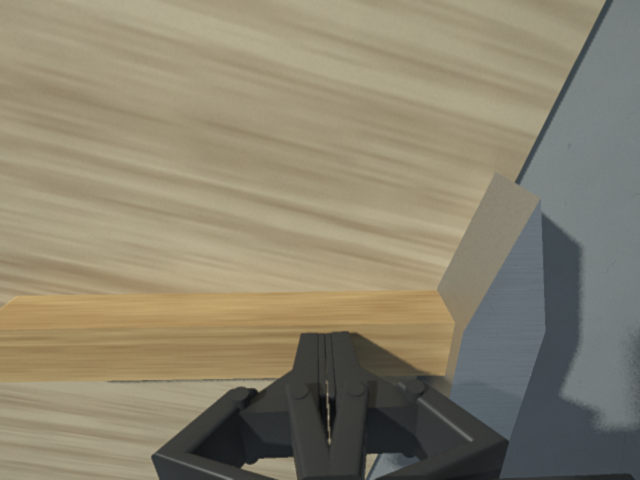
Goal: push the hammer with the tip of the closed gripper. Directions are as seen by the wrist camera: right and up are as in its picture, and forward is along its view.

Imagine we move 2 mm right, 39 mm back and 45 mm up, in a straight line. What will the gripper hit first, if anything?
Nothing

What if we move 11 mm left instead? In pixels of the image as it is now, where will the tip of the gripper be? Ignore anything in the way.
[291, 353]

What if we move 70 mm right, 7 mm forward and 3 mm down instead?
[525, 355]

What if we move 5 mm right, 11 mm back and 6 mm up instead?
[341, 345]

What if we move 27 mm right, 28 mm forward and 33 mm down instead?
[389, 411]
